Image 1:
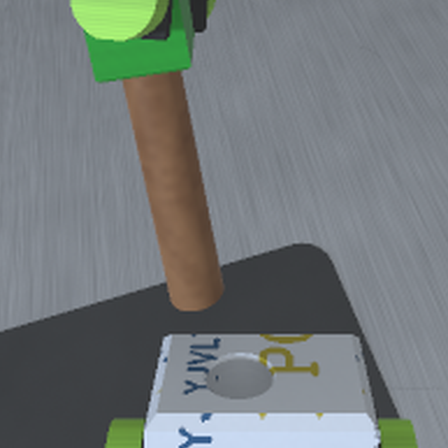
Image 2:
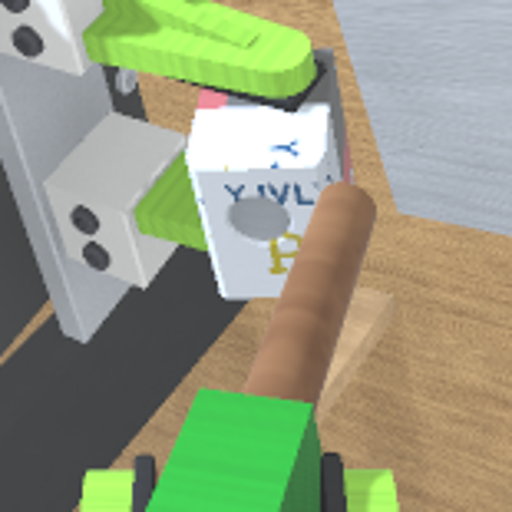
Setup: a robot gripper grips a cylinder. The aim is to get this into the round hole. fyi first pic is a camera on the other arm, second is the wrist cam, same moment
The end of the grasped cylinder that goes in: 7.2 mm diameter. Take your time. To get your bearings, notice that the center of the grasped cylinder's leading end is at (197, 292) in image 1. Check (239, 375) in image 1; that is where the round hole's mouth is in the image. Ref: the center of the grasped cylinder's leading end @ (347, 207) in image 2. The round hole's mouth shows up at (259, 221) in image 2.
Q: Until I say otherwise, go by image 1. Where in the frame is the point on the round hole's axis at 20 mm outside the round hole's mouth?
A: (238, 215)

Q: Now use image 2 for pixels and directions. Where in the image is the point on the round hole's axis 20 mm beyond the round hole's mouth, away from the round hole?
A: (240, 357)

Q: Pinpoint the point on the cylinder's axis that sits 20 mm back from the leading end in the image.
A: (304, 328)

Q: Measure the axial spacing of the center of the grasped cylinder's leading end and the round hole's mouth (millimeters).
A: 3.7

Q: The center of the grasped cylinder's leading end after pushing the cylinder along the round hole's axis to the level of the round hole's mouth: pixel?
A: (348, 184)

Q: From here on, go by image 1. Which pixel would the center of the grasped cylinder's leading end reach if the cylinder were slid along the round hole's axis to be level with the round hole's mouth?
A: (197, 318)

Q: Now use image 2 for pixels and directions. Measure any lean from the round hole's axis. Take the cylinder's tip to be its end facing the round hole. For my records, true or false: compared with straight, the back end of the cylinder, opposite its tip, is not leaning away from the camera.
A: True

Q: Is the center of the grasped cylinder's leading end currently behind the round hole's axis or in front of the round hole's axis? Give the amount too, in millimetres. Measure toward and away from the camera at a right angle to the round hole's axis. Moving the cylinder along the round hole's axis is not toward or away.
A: 8.4 mm in front

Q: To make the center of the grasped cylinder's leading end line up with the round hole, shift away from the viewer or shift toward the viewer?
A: away

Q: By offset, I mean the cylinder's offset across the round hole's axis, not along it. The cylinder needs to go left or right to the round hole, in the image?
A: Left

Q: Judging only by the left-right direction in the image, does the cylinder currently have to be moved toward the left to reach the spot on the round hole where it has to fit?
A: Yes

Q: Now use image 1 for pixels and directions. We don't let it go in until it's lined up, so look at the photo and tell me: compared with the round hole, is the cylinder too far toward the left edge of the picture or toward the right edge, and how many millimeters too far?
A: Toward the left edge, 5.2 mm
